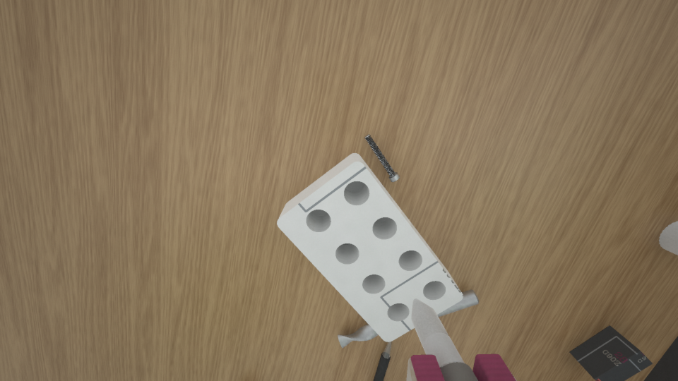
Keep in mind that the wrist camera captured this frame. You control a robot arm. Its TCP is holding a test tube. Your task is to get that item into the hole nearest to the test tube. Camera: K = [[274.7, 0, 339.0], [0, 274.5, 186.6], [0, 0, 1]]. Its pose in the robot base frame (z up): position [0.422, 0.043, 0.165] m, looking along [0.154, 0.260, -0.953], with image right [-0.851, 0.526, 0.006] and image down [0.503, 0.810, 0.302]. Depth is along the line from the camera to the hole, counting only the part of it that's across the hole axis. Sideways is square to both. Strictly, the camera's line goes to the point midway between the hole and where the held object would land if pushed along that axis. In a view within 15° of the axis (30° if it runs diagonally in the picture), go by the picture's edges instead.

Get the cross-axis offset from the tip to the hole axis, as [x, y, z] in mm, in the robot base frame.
[-5.8, -1.0, 0.0]

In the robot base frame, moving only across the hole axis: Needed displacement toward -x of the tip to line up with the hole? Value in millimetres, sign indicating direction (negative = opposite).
5.8

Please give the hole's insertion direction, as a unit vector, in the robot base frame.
[0.00, 0.00, -1.00]

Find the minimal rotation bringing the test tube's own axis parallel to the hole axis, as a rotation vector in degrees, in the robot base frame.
[2, 4, 0]

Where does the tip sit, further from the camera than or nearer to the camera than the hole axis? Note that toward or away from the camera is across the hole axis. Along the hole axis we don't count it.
Further

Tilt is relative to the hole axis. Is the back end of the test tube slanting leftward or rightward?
It slants rightward.

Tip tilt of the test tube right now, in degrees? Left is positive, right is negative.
+3.8°
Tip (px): [415, 301]
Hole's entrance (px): [410, 260]
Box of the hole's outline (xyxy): [398, 250, 422, 271]
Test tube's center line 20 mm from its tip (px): [432, 333]
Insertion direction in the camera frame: [-0.01, -0.30, 0.95]
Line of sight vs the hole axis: 35.4 deg
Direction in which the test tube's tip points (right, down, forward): [-0.07, -0.29, 0.95]

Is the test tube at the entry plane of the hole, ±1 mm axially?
No
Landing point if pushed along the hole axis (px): [402, 266]
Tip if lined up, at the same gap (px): [425, 294]
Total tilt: 4.0 deg
